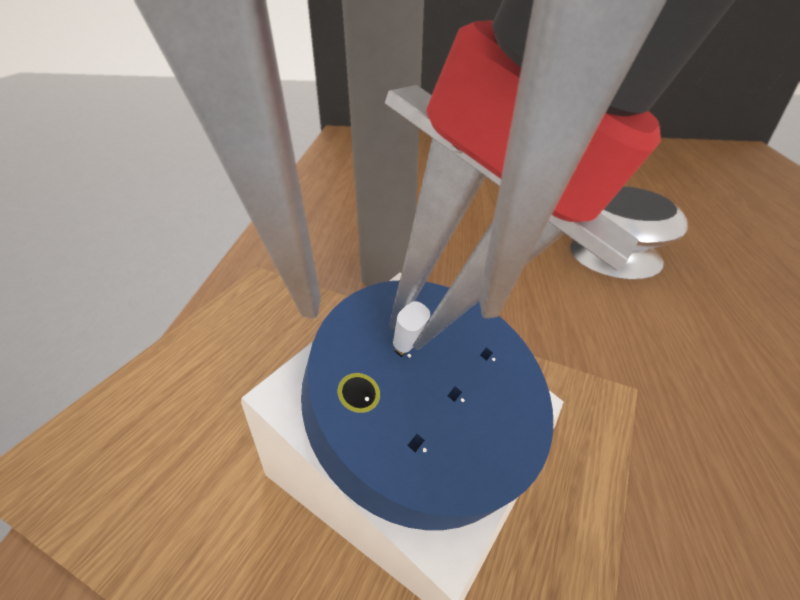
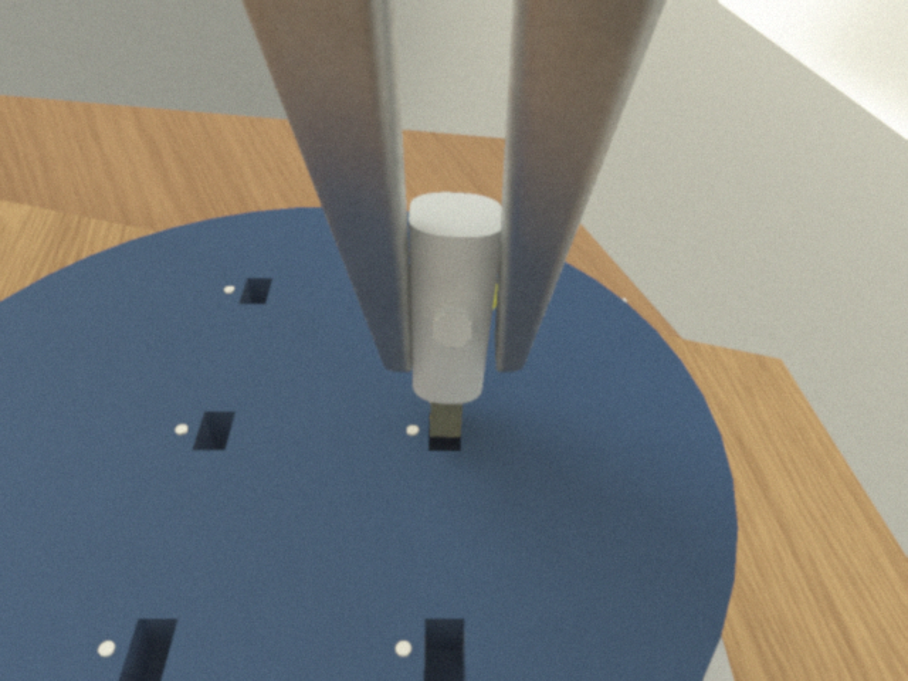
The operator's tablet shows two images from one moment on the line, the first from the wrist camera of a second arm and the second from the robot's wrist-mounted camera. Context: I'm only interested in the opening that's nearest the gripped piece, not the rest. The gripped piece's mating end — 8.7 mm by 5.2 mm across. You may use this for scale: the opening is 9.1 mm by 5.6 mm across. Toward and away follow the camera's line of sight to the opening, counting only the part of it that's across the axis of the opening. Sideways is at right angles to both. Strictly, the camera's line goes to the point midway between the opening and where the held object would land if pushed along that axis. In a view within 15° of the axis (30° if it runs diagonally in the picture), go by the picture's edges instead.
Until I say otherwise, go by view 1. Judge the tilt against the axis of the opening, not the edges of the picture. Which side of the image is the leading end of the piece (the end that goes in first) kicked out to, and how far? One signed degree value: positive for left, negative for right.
-5°
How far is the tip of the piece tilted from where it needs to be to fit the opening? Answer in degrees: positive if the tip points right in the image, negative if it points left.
+5°
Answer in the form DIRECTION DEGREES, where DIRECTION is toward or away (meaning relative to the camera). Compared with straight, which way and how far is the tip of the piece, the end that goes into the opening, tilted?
away 10
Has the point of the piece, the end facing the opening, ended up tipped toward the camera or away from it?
Away from it
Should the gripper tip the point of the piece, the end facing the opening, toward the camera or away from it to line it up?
Toward the camera
